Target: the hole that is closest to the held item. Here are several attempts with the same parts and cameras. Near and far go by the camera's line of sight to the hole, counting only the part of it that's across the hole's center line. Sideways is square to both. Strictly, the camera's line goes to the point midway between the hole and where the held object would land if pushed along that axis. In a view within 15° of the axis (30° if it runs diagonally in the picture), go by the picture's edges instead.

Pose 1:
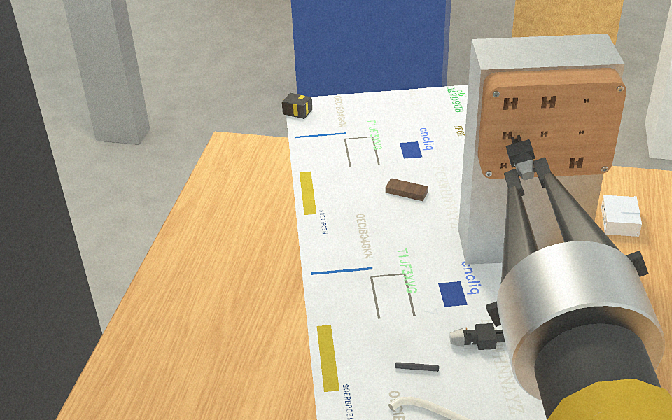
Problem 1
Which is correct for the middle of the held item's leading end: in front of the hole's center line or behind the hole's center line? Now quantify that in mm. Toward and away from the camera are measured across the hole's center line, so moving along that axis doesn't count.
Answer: Behind, 5.6 mm
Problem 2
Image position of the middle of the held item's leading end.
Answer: (516, 139)
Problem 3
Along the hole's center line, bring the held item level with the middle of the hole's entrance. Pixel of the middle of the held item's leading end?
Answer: (515, 139)
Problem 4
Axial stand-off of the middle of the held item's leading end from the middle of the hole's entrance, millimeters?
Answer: 0.4 mm

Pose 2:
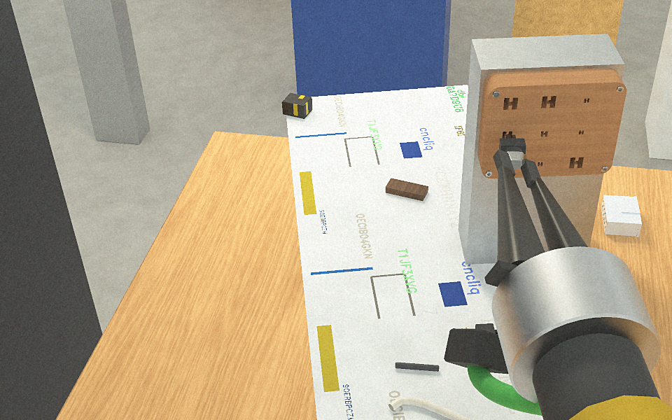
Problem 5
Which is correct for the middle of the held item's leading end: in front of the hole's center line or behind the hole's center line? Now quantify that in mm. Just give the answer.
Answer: Behind, 1.6 mm
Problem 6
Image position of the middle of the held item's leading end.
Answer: (510, 138)
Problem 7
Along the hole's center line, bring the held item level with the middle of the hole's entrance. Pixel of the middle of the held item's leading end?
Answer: (509, 136)
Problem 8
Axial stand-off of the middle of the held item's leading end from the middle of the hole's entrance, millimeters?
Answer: 2.9 mm
